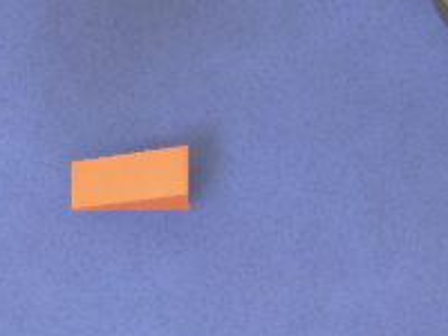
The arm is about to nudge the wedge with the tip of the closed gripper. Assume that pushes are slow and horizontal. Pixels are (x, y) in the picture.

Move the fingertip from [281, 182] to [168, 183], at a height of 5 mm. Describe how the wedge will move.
It slides along with almost no turn.

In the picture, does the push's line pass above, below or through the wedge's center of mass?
Through it

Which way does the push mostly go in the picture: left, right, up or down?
left
